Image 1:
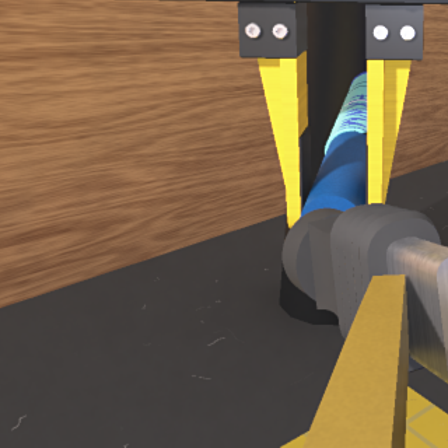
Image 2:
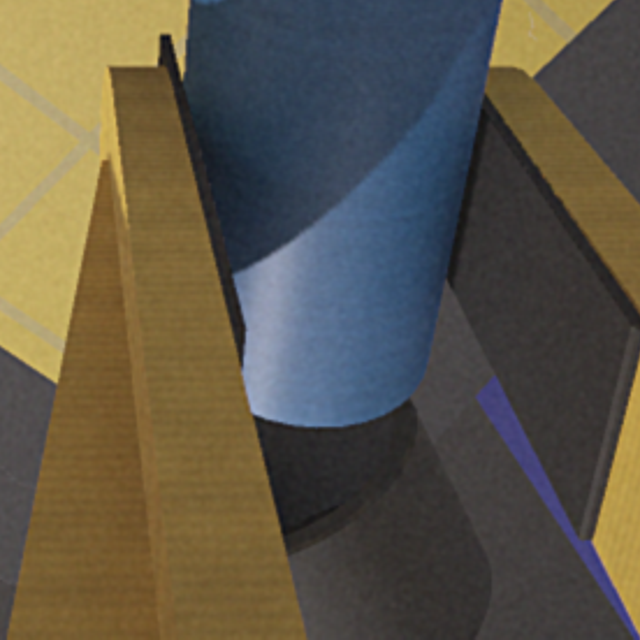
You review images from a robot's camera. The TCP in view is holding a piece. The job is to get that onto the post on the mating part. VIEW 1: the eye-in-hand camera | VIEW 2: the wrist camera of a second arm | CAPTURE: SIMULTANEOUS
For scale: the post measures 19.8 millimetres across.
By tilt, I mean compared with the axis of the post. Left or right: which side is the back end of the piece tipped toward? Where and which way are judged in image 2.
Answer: Right
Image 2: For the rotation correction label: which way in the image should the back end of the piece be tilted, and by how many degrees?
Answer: Left, 31.7°
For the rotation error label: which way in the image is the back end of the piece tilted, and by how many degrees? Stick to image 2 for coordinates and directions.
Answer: Right, 31.7°
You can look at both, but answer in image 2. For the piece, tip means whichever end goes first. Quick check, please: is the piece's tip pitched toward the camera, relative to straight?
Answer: No
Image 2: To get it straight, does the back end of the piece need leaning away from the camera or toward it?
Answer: Away from the camera
